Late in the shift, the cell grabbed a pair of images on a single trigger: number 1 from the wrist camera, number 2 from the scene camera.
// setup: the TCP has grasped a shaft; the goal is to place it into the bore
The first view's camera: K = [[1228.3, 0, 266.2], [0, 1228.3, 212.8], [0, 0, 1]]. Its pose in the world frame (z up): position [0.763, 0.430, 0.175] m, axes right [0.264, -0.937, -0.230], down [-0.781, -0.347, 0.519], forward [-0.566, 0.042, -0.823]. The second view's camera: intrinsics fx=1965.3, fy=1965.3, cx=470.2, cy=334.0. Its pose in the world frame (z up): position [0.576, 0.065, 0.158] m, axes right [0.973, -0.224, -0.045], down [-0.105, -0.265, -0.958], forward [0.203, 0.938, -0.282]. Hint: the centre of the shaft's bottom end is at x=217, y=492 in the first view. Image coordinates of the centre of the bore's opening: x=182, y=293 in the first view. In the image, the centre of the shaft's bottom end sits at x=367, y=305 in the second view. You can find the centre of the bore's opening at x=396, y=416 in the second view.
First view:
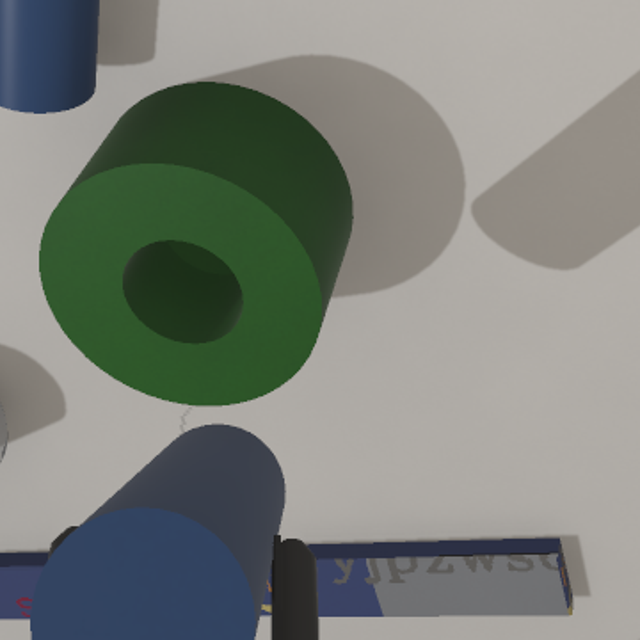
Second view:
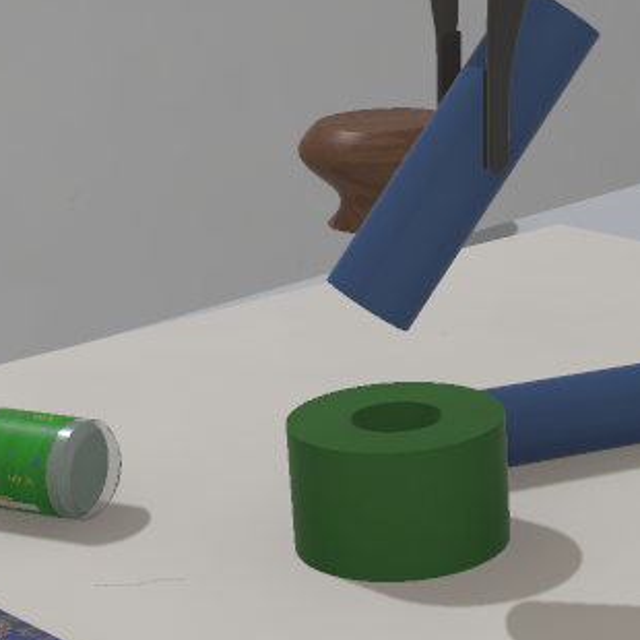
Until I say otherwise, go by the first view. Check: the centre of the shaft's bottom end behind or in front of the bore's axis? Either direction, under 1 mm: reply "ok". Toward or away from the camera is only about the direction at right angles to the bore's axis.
behind
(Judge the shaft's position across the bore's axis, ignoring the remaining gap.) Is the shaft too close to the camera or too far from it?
Too far
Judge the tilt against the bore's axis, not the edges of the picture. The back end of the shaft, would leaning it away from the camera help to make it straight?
Yes
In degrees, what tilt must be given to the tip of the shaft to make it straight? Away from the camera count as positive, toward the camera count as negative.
-37°
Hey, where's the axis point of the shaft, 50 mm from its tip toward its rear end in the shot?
x=170, y=573
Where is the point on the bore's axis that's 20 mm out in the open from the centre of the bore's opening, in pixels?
x=141, y=374
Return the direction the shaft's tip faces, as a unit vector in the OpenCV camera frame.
[0.05, 0.07, 1.00]
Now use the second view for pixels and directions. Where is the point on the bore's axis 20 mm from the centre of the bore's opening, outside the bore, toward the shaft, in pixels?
x=391, y=324
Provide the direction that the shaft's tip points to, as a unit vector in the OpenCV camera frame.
[-0.55, 0.83, 0.07]
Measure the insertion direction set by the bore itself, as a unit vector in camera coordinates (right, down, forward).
[0.04, 0.96, 0.28]
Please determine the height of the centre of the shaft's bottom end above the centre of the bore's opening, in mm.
28.9 mm
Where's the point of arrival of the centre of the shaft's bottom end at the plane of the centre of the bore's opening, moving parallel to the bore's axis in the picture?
x=375, y=445
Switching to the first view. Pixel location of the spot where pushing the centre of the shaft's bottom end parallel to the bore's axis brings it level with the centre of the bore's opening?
x=265, y=362
